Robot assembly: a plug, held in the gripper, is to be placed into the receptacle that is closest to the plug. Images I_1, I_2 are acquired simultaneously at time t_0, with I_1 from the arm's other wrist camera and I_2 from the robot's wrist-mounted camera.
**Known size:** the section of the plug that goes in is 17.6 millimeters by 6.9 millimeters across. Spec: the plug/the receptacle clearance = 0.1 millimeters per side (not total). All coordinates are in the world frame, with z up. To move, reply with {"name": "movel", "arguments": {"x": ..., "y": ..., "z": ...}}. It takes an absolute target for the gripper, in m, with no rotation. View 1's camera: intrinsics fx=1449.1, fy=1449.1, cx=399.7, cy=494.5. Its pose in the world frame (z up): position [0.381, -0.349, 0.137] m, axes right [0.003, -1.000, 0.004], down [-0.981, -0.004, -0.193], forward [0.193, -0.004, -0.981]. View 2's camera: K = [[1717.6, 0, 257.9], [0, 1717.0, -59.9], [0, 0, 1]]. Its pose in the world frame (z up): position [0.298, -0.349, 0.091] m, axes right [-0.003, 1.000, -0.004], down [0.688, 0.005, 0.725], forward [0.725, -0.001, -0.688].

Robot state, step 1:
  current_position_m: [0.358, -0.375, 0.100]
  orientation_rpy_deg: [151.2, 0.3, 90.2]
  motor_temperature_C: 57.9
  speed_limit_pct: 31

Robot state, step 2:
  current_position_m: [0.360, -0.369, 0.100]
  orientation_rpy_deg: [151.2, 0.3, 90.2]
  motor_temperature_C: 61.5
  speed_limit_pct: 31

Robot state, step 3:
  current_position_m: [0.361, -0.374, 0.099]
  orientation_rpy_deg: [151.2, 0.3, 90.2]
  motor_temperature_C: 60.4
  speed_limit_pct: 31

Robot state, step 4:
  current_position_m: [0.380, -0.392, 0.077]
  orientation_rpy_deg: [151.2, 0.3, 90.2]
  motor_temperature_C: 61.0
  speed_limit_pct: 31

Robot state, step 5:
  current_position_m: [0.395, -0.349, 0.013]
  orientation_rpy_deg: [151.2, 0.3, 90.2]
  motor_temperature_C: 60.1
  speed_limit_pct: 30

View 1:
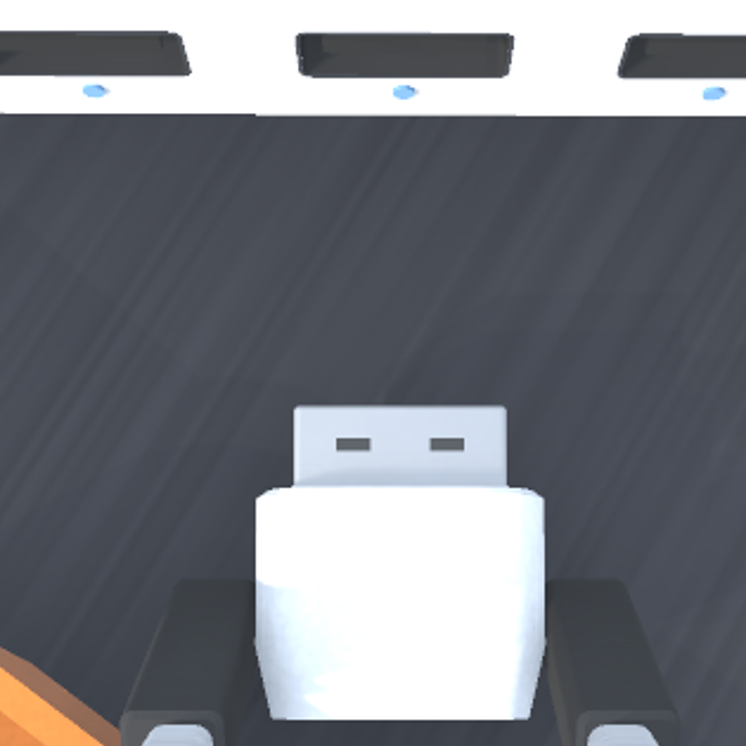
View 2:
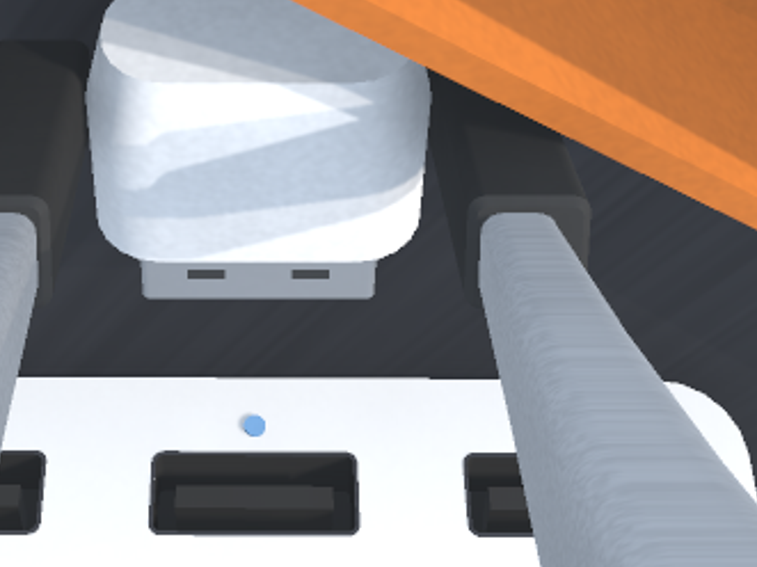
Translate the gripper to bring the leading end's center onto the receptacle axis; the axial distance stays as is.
{"name": "movel", "arguments": {"x": 0.395, "y": -0.349, "z": 0.017}}
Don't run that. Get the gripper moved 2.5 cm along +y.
{"name": "movel", "arguments": {"x": 0.395, "y": -0.324, "z": 0.013}}
